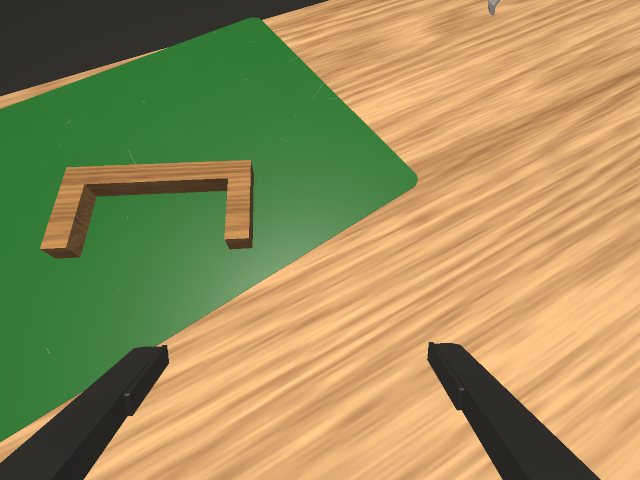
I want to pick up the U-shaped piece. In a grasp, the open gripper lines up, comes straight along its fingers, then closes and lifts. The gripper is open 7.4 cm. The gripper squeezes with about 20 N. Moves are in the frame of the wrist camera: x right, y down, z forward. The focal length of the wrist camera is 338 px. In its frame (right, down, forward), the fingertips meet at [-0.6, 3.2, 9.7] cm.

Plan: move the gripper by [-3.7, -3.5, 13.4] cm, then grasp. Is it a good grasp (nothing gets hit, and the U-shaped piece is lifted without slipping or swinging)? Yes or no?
Yes

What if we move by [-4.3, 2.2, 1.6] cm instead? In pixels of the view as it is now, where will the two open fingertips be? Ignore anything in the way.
[61, 402] and [285, 399]

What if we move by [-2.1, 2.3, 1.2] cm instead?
[118, 412] and [350, 409]

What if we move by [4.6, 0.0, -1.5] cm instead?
[334, 375] and [636, 370]

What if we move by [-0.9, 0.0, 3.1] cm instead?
[182, 327] and [379, 325]

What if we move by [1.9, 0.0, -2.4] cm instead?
[205, 391] and [548, 386]

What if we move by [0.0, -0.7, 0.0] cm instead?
[168, 330] and [427, 327]

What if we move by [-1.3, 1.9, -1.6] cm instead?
[84, 455] and [395, 448]

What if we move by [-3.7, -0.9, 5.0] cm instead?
[135, 294] and [306, 293]
